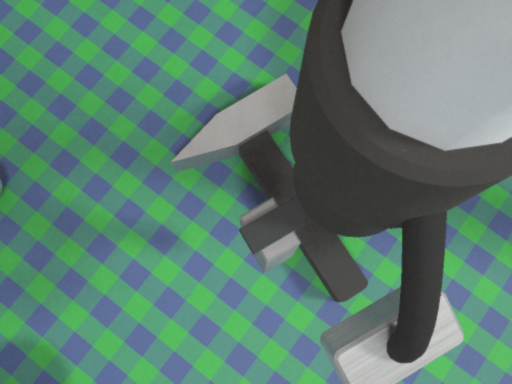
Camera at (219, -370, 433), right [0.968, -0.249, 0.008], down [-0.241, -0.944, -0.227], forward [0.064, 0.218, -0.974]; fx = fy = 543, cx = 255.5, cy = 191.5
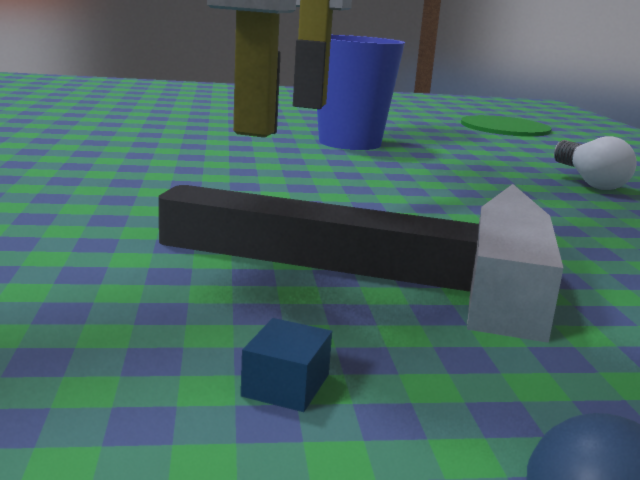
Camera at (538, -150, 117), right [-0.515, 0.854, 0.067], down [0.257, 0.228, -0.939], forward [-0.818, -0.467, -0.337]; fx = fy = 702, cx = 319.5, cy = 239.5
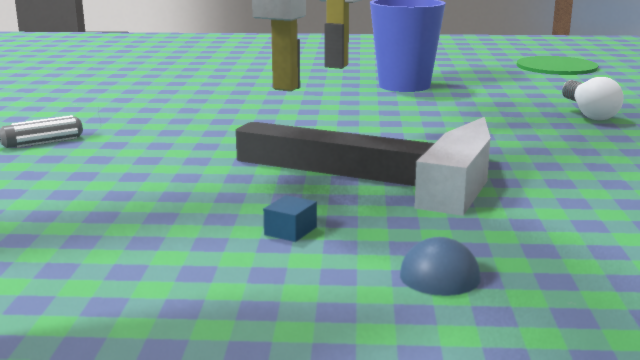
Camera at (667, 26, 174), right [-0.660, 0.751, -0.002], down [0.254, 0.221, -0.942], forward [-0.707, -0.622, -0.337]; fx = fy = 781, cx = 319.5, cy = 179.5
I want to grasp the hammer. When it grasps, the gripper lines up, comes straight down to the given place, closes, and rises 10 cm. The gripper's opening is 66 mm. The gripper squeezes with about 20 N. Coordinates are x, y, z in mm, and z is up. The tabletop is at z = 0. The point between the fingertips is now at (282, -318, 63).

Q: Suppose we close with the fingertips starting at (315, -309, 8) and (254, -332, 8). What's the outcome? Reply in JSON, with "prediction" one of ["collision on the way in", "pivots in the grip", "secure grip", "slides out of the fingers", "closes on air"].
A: {"prediction": "pivots in the grip"}
